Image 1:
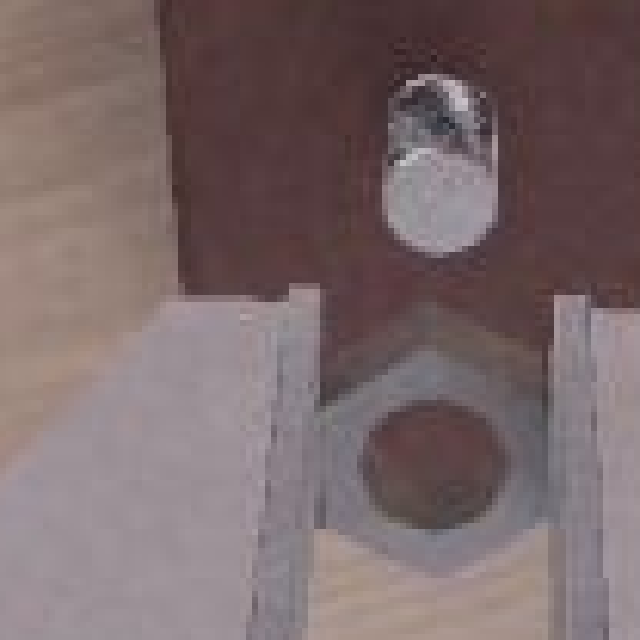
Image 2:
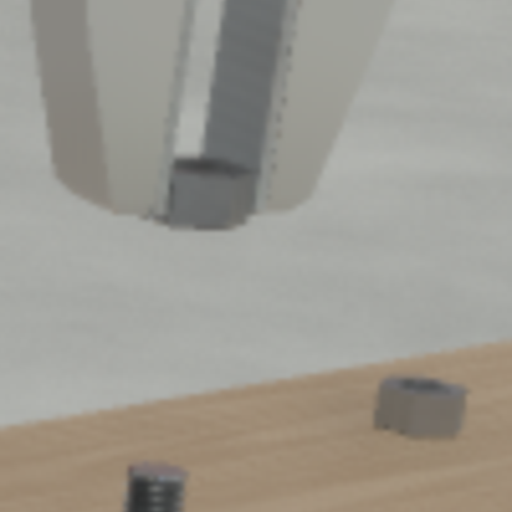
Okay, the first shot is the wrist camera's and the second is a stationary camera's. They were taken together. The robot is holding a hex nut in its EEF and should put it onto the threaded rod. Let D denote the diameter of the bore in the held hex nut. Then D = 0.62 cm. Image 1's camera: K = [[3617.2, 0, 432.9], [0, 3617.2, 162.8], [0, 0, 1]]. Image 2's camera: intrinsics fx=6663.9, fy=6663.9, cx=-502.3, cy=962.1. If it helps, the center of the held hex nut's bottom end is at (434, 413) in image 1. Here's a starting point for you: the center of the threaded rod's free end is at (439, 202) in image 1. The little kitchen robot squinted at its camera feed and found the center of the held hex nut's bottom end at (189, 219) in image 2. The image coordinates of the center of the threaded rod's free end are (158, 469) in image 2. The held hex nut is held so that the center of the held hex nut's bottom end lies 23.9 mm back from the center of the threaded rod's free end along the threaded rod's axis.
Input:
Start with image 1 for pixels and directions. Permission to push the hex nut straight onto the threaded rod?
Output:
Yes. It's lined up and straight, so guide it straight on.
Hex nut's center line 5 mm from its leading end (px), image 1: (433, 465)
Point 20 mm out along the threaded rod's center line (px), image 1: (435, 375)
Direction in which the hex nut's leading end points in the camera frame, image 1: [0.01, -0.37, 0.93]
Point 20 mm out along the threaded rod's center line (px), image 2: (184, 260)
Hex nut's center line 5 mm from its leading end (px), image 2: (196, 166)
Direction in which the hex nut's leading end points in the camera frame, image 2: [-0.09, 0.95, 0.30]
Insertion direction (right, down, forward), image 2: [-0.09, 0.95, 0.30]
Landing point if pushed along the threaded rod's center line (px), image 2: (158, 469)
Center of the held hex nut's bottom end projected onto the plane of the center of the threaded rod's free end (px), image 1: (440, 202)
